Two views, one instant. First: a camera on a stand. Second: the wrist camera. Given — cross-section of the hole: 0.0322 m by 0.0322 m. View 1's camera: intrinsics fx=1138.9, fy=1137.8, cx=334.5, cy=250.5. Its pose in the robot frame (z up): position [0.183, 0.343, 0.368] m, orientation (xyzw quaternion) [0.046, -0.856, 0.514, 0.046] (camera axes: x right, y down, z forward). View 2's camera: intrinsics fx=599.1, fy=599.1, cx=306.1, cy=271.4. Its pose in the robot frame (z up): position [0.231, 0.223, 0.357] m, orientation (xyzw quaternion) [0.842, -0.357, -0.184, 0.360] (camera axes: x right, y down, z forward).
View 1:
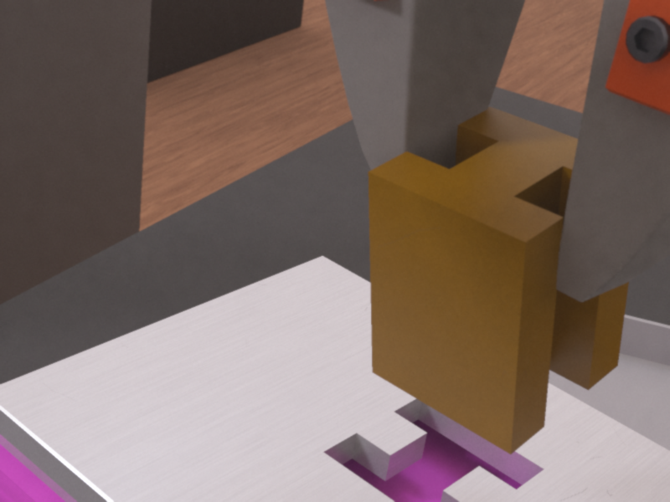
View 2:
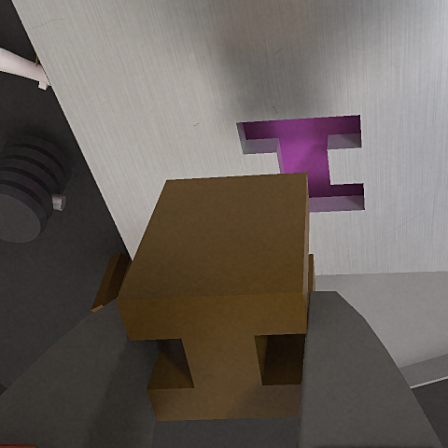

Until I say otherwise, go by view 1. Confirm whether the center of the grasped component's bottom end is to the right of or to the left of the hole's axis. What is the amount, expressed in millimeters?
right, 7.3 mm

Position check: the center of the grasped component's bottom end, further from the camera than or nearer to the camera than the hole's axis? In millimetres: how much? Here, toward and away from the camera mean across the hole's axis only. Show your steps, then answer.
View 1: leading end at [494, 369], hole at [434, 460]
View 2: leading end at [245, 235], hole at [304, 169]
Let g be the gap along the axis, d the offset away from view 1's camera, and s the offset to the right in view 1
s ≈ 7.3 mm
In view 1 it looks 18.4 mm out along the axis: 0.8 g + 0.61 d - 0.01 s = 18.4
In view 2 it looks -12.4 mm across the axis (right is positive): 0.65 d - 0.76 s = -12.4
Solving: g = 31.1 mm, d = -10.5 mm
Answer: nearer, 10.5 mm

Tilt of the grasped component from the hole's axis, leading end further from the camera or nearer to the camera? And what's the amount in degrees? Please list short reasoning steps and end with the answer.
If it were straight, the grasped component would be seen about 58° from end-on
It's seen about 51° from end-on
Its rear end leans 58 - 51 = 7° nearer to the camera, so its leading end points further from the camera
Answer: further, 7°

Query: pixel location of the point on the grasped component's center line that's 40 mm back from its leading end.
[505, 176]

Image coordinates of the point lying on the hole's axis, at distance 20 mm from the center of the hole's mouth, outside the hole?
[451, 379]

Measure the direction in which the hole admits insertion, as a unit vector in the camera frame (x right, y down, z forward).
[-0.13, 0.87, 0.47]

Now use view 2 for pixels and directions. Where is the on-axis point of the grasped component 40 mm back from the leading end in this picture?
[224, 356]

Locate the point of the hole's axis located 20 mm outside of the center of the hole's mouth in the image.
[299, 217]

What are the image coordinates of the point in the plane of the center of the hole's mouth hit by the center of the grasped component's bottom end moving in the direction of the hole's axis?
[259, 155]
